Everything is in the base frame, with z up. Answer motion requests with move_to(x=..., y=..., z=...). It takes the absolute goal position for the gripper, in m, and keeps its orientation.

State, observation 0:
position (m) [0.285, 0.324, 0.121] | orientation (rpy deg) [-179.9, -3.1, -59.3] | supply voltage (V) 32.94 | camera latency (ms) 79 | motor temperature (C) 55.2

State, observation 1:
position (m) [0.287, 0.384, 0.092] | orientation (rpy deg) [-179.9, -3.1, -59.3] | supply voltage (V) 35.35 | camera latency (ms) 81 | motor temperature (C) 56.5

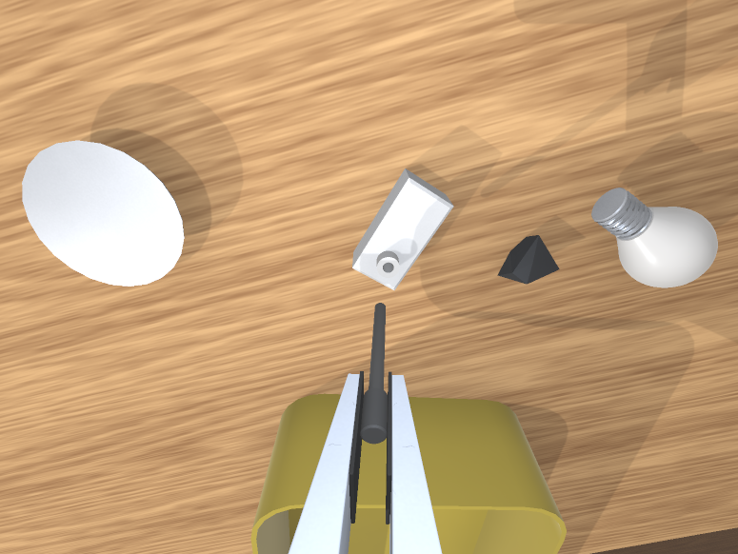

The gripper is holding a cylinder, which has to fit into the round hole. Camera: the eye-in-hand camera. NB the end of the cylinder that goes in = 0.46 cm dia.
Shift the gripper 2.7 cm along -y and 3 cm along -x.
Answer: move_to(x=0.257, y=0.357, z=0.092)

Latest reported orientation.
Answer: [-179.9, -3.1, -59.3]
